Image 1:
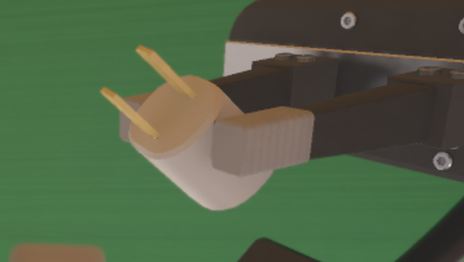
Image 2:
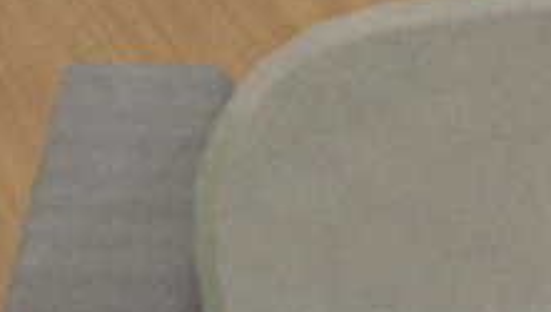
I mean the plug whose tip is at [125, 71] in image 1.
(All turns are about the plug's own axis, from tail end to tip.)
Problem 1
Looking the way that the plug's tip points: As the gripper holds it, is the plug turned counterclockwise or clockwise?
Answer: counterclockwise
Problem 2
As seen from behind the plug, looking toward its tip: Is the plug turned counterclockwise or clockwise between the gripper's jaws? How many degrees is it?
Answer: counterclockwise, 10.2°
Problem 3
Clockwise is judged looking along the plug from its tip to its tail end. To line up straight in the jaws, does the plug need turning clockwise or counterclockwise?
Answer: counterclockwise
